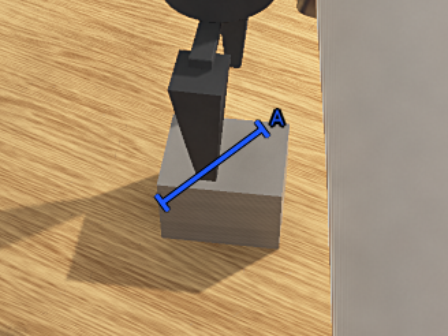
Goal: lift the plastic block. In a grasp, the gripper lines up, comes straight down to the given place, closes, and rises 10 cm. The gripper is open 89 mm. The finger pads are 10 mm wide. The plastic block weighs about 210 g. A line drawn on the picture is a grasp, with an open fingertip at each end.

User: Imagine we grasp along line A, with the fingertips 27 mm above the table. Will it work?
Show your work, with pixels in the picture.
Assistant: Open fingertips: (162, 202) and (262, 128)
Way in: a finger hits the plastic block at (159, 183).
Answer: No.
